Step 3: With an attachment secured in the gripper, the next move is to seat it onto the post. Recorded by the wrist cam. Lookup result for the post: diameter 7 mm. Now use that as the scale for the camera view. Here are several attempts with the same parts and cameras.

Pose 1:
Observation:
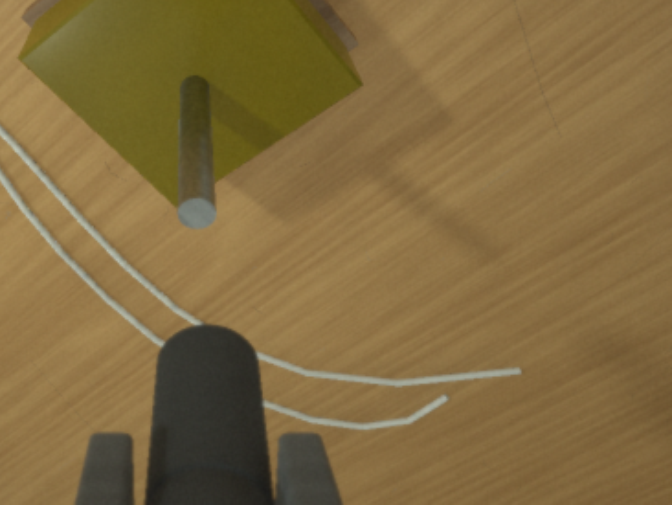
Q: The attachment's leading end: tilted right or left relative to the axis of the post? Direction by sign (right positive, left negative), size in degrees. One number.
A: 0.8

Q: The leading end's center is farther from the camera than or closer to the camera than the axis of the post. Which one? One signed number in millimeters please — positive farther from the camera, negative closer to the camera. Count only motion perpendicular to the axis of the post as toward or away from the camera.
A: 3.6
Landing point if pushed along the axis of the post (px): (203,229)

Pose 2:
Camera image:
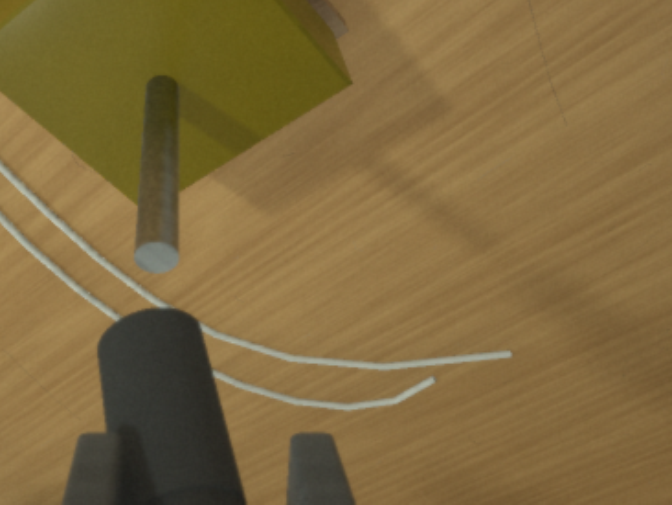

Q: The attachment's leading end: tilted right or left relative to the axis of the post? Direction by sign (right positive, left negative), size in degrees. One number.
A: -11.3

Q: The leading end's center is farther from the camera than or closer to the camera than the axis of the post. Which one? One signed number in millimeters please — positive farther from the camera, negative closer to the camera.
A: 1.7
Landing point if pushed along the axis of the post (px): (152,265)

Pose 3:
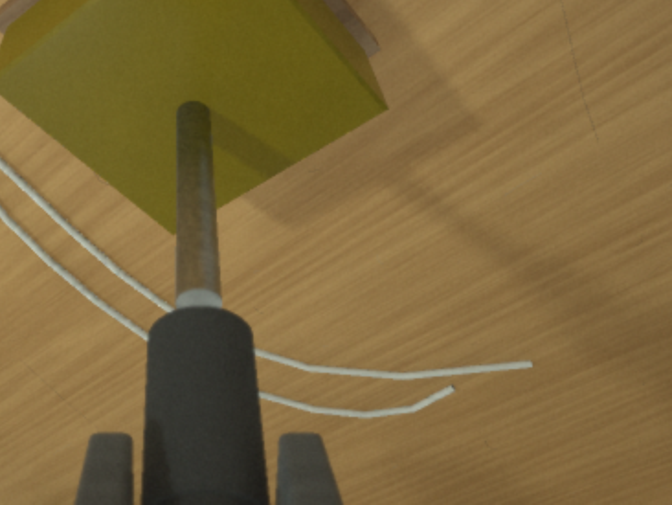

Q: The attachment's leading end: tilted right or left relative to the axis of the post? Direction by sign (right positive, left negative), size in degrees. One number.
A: 0.0

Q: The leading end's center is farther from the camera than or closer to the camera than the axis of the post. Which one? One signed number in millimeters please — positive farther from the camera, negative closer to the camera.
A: -2.0
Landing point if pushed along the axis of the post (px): (198,295)

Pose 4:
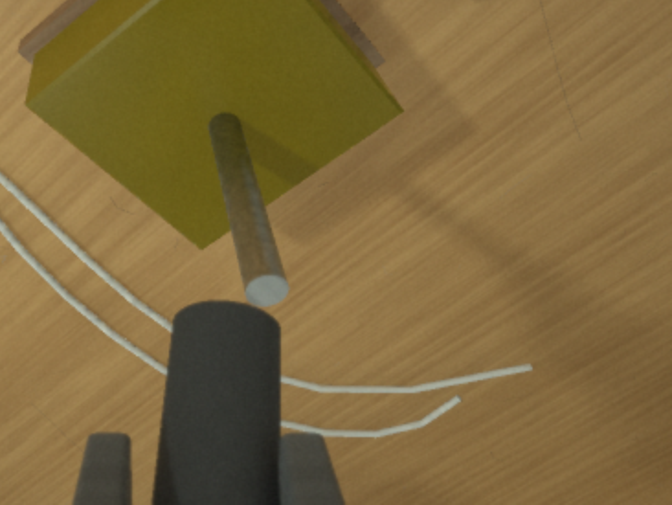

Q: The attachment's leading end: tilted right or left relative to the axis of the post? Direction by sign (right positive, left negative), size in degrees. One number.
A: 13.8

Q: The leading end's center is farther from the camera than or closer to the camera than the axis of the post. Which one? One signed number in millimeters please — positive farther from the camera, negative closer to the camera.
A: -9.1
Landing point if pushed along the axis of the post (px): (214,259)

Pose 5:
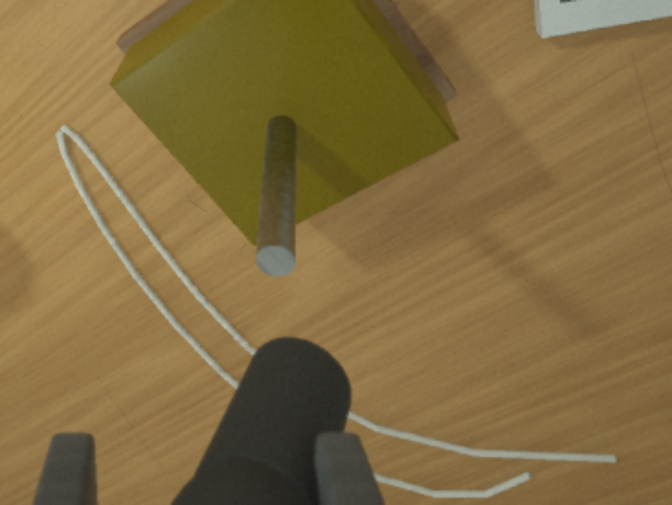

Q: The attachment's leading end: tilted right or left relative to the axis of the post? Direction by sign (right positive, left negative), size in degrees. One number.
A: 13.3

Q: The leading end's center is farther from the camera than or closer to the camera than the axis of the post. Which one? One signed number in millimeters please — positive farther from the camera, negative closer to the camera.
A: -0.5
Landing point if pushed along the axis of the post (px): (299,260)
